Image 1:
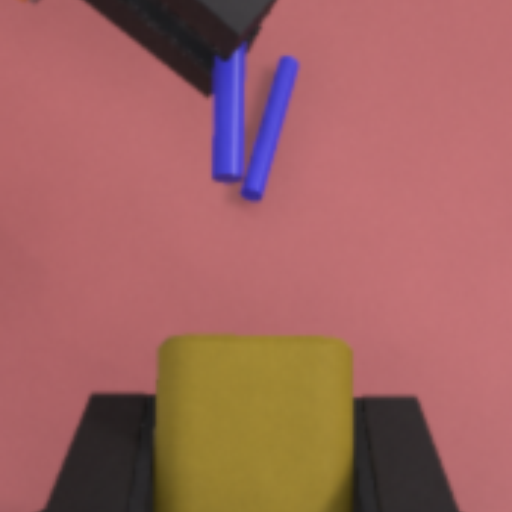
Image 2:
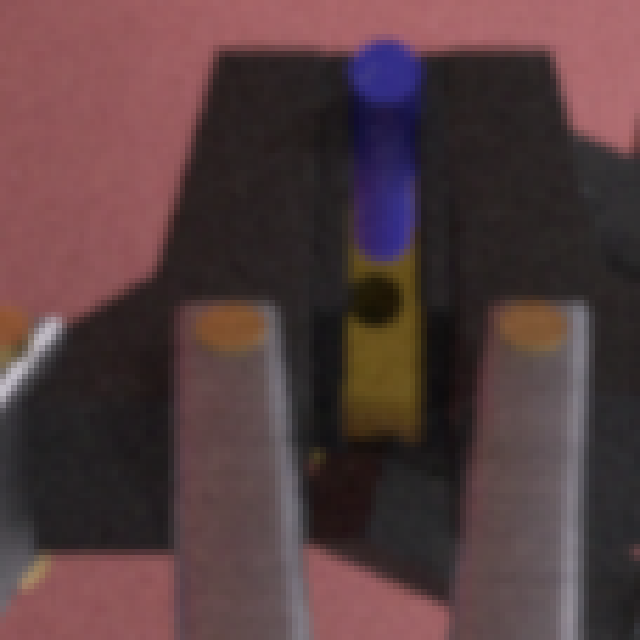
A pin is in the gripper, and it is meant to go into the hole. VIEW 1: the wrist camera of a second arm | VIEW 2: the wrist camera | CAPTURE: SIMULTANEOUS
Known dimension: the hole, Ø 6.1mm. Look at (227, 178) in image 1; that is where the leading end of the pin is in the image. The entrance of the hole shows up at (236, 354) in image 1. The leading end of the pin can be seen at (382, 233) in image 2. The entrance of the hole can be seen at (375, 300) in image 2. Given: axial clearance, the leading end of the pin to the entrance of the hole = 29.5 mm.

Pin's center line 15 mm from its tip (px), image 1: (229, 93)
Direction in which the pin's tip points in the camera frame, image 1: [-0.01, 0.98, -0.20]
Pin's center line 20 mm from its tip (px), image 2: (383, 160)
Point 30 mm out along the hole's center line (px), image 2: (376, 209)
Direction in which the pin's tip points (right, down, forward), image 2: [-0.06, 0.45, 0.89]
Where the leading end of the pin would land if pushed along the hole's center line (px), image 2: (380, 320)
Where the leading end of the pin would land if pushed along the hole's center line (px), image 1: (224, 353)
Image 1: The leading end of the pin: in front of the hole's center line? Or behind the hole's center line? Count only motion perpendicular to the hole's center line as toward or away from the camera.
In front
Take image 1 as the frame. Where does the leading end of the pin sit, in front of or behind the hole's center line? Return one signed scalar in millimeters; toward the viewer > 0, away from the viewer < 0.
+1.0
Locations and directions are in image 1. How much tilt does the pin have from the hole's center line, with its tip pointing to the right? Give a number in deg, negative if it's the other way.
0
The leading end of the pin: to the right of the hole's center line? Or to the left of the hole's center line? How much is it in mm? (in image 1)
Left, 2.0 mm
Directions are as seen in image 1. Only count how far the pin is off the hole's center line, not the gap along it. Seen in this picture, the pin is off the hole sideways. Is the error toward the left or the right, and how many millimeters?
Toward the left, 2.0 mm
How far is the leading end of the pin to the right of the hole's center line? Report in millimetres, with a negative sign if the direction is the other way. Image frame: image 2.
+0.6
